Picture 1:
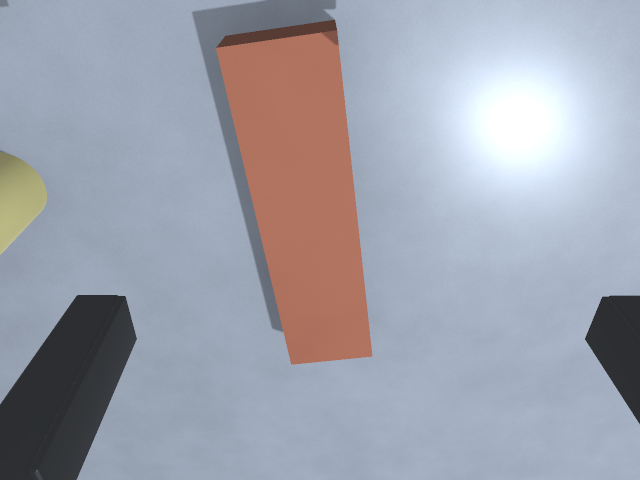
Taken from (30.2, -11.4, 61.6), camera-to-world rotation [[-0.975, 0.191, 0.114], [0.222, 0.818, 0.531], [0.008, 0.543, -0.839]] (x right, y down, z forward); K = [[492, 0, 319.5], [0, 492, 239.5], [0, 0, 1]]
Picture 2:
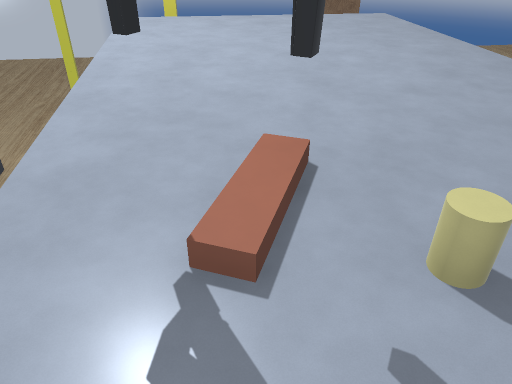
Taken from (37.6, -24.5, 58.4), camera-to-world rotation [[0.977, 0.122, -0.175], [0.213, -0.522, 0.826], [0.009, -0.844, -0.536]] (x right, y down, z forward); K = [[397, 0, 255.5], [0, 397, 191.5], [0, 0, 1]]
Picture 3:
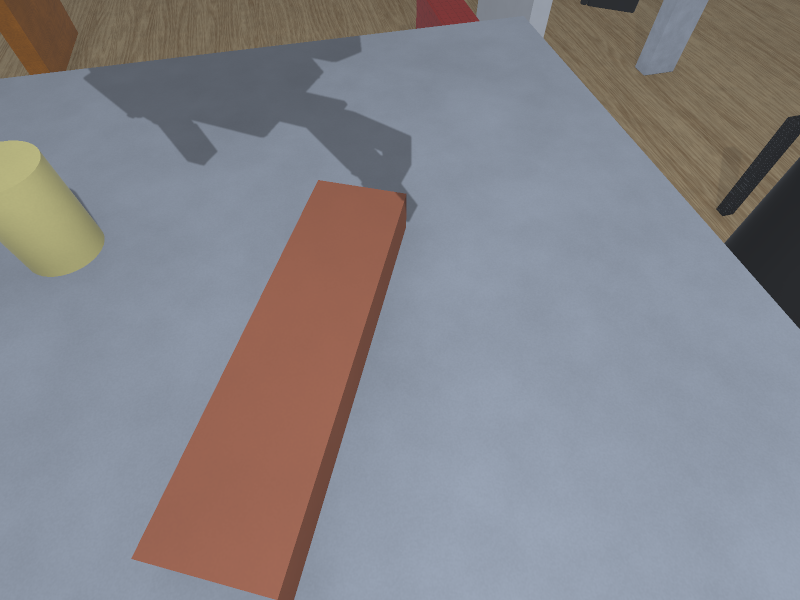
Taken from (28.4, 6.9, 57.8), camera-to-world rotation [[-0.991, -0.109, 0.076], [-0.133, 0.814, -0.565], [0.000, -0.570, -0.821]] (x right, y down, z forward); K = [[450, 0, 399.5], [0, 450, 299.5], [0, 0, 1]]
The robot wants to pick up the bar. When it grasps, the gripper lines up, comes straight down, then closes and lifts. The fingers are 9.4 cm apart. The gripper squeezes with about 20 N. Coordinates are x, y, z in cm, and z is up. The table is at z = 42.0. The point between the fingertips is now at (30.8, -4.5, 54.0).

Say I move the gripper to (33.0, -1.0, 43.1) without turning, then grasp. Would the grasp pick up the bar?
Yes
